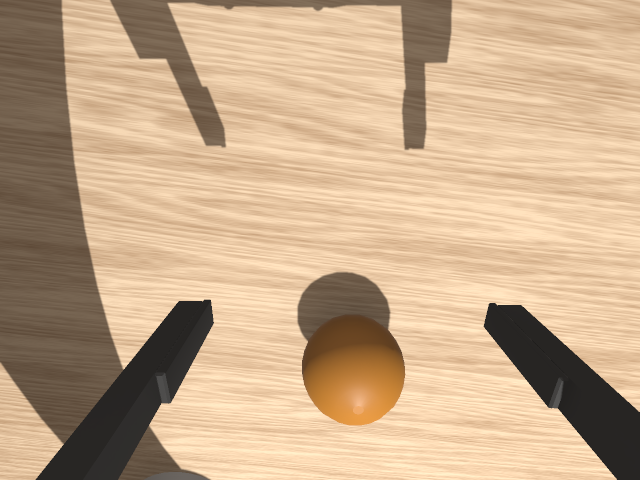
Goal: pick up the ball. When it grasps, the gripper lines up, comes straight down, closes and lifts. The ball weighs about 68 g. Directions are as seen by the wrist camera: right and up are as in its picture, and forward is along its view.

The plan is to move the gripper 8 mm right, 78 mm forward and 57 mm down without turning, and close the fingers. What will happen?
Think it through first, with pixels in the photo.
Open fingertips: (272, 378) and (426, 380)
Their height above the table: 37 mm
Way in: clear.
The fingers overlap it by 23 mm from their tips.
Width at the pads: 57 mm
Once gripped, the pads press on it about 10° from head-on.
Weight: about 68 g
Center of mass: (352, 366), 3 mm horizontally from the middle of where it's gripped
The pads can hold that.
Answer: It's held firmly, and lifts cleanly.

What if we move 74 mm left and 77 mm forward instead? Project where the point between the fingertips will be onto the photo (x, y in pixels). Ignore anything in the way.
(207, 281)

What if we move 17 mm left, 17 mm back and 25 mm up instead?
(293, 233)

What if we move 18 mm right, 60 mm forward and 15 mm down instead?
(373, 315)
